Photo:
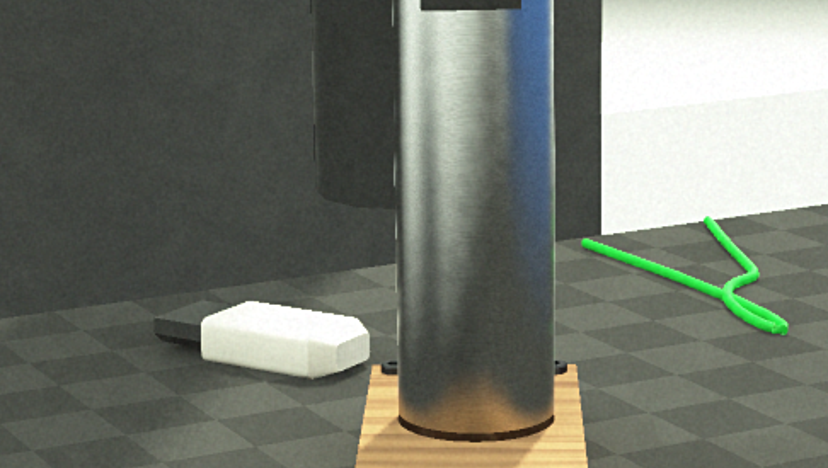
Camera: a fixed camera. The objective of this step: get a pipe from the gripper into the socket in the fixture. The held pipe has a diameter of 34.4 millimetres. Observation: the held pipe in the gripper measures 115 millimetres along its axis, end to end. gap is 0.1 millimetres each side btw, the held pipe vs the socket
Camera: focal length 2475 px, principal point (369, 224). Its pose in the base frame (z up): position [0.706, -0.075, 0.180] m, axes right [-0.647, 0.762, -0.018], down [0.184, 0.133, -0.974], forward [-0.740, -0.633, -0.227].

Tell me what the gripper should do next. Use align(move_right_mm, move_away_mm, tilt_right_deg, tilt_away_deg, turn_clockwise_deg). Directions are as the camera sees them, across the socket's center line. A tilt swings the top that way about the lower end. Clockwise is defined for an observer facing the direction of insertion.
align(-0.1, 0.0, 0, 0, 0)
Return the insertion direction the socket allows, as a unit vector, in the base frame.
[0.00, 0.00, -1.00]
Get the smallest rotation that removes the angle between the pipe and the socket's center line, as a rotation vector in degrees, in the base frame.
[0, 0, 0]
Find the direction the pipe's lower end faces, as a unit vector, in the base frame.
[0.01, 0.00, -1.00]
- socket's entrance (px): (476, 417)
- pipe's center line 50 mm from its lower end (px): (474, 187)
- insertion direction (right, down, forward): [0.02, 0.97, 0.23]
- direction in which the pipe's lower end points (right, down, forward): [0.02, 0.98, 0.22]
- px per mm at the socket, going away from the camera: 1.4
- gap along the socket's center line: 1.8 mm
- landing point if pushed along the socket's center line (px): (476, 417)
